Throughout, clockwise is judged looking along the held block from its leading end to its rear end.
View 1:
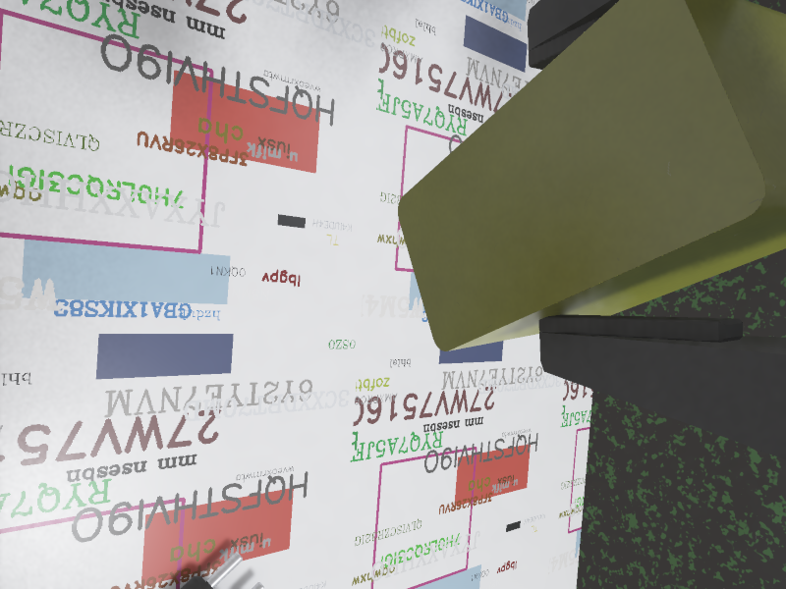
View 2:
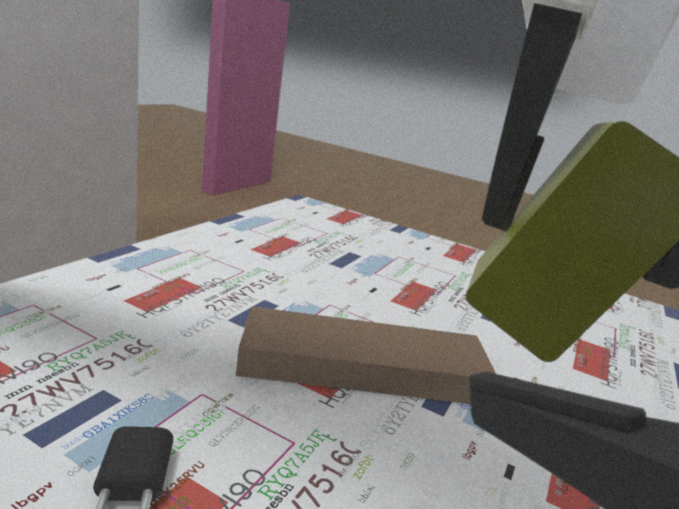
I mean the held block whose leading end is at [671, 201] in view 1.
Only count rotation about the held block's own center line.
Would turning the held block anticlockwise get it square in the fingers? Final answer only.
yes
